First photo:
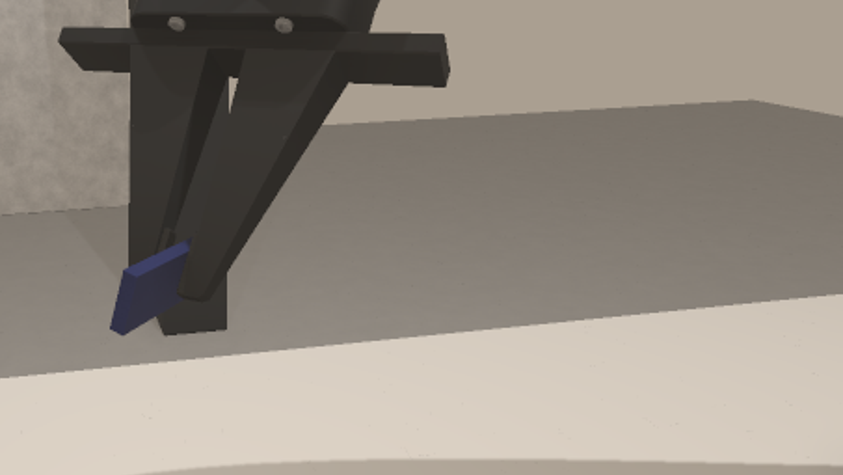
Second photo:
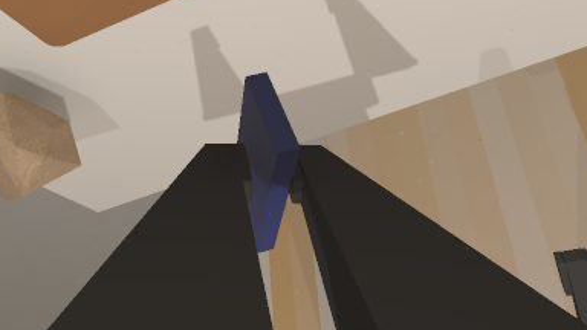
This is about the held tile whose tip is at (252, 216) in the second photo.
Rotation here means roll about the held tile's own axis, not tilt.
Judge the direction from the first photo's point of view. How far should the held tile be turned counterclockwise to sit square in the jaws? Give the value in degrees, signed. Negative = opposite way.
16
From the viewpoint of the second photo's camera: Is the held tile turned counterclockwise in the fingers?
Yes
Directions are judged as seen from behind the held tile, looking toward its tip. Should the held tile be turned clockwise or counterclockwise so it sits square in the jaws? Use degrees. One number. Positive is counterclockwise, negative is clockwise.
-16
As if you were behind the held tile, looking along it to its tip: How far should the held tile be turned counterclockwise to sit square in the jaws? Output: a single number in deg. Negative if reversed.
-16
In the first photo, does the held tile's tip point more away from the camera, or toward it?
Toward
